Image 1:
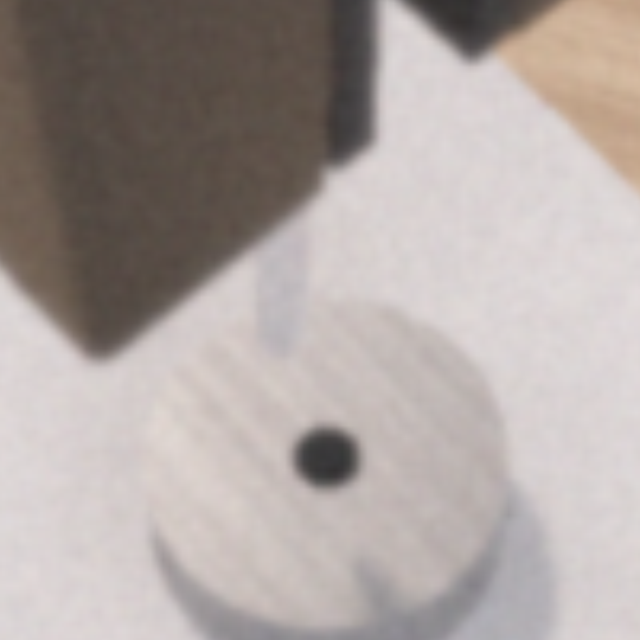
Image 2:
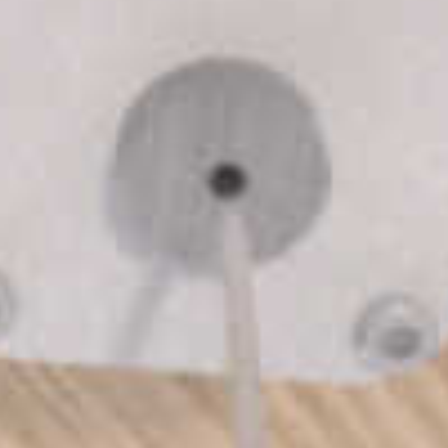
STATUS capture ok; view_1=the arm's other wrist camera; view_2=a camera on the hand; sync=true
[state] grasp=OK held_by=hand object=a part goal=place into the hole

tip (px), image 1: (280, 357)
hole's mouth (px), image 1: (326, 457)
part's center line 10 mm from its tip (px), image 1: (282, 269)
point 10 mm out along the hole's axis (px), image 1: (324, 347)
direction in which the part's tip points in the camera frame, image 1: [-0.01, 0.48, 0.87]
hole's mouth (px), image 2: (227, 181)
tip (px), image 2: (231, 210)
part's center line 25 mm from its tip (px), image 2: (250, 438)
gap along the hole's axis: 7.7 mm
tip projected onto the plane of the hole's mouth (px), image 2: (217, 160)
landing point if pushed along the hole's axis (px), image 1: (284, 442)
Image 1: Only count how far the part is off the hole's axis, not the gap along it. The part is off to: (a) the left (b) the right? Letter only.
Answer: a
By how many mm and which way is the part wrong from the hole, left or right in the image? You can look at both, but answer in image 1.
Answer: 1.9 mm left
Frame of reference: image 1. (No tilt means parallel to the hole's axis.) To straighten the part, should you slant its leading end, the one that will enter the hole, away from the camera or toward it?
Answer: toward
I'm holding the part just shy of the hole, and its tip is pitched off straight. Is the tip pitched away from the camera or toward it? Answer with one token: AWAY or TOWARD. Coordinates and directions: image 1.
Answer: AWAY
